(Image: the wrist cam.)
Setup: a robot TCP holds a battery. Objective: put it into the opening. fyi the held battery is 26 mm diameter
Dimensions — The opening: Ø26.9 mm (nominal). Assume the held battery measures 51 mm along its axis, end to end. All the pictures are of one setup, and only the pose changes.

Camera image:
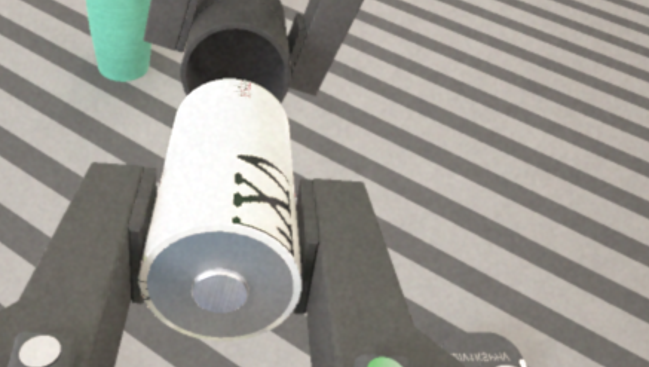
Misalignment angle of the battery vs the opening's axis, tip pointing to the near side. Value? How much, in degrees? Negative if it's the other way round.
0
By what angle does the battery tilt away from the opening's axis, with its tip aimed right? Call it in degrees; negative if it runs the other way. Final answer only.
0
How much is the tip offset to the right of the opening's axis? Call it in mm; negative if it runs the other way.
0.0

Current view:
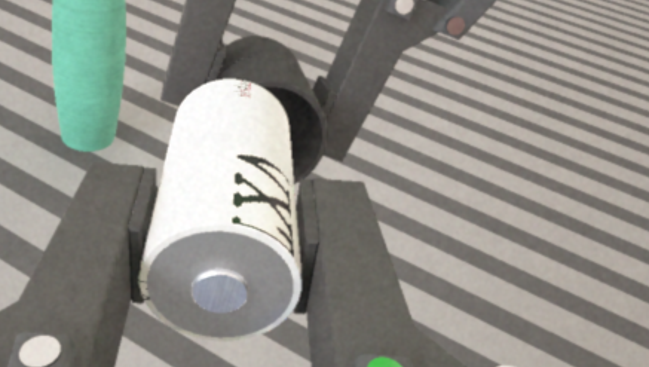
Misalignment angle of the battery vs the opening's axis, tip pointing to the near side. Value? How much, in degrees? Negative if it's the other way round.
6
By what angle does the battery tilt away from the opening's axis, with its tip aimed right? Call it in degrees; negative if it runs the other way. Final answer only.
6
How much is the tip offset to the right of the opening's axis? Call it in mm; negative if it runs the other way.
-8.1

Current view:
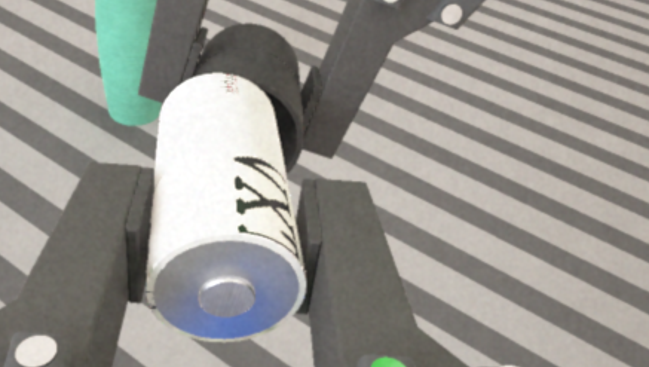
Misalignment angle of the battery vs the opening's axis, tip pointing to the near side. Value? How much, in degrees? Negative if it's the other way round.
6
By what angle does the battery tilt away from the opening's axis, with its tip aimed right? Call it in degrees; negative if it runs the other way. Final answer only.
-8
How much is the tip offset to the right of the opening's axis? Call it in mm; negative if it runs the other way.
-5.6

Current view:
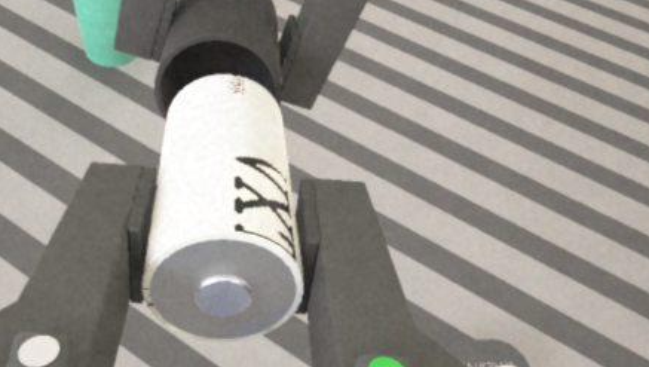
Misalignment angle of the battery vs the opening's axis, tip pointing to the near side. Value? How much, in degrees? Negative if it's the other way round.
0
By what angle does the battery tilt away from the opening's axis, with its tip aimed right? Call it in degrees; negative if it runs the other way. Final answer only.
-2
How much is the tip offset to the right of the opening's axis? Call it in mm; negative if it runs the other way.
2.3

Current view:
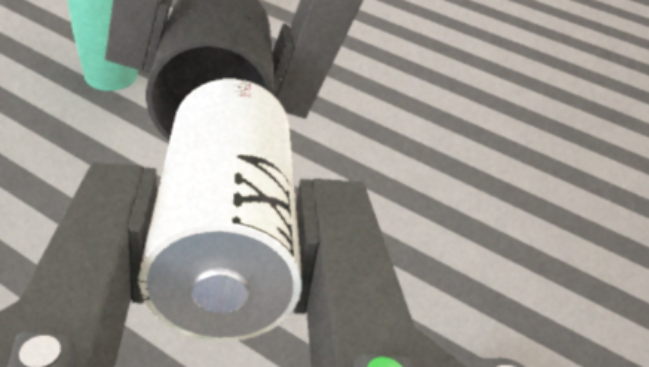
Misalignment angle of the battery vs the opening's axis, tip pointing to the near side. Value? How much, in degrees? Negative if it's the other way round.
0
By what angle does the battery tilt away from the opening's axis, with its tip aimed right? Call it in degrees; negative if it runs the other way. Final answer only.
0
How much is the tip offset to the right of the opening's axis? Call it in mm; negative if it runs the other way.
5.5

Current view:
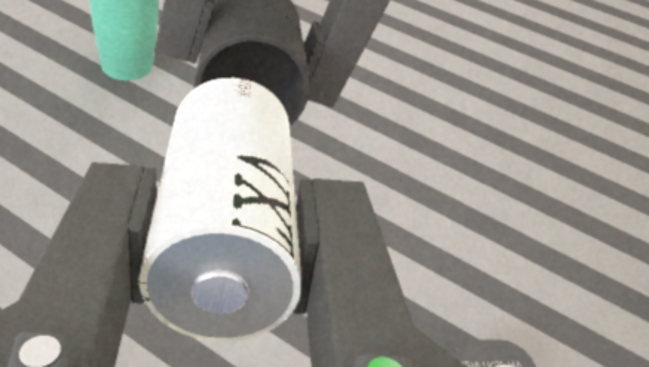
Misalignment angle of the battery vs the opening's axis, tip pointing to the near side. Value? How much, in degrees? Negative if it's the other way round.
0
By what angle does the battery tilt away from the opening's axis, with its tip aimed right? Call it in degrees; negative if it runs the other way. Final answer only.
0
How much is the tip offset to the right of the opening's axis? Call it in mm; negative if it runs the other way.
-4.4

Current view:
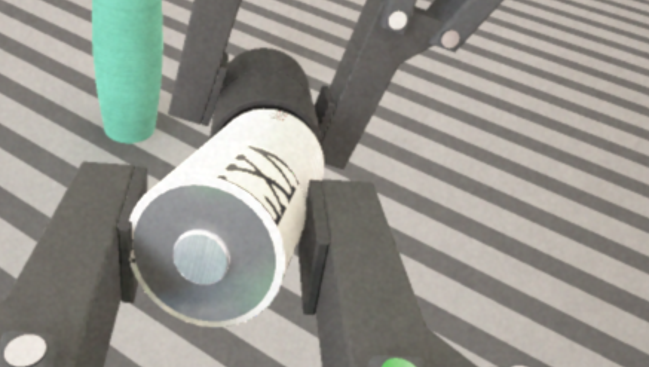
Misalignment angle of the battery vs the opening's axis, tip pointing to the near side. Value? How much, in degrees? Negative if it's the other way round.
-12
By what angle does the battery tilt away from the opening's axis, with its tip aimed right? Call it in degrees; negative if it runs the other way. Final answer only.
13
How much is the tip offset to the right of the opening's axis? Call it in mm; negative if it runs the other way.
0.6

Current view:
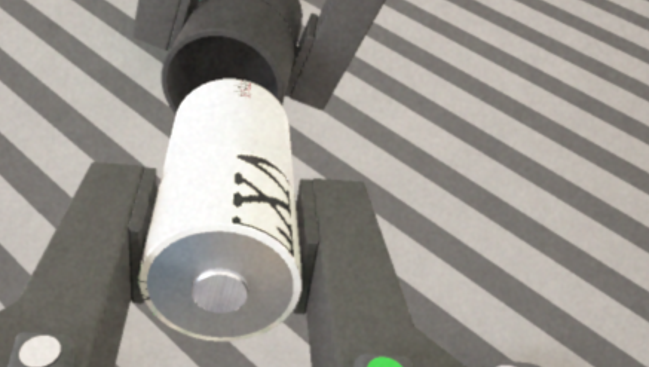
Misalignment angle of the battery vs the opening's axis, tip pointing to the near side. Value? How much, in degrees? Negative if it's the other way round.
-7
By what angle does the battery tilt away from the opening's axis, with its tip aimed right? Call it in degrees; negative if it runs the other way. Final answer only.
-7
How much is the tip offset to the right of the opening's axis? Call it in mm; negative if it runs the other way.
5.7
